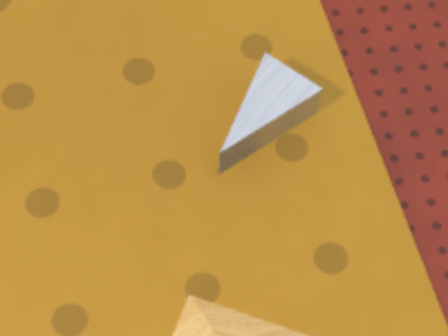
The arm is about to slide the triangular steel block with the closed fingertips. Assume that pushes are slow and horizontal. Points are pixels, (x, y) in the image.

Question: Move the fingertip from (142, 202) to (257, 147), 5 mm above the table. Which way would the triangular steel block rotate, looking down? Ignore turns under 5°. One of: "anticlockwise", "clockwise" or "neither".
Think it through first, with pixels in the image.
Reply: In the image, it goes mostly right.
The center of mass is at (268, 109). Projected to the push's height, it's at (267, 114).
The push's line passes below the center of mass.
Pushing right, below the center of mass, turns it counterclockwise.
Answer: anticlockwise
